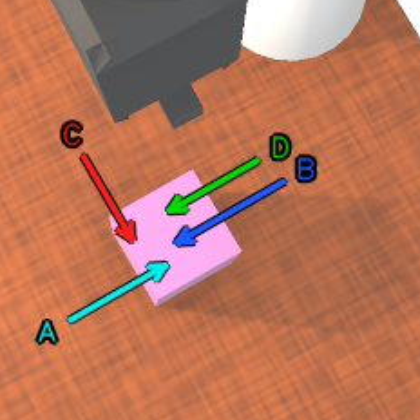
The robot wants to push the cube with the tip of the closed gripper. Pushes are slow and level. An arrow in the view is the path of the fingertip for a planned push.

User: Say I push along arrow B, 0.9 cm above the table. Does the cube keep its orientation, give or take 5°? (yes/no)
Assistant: yes
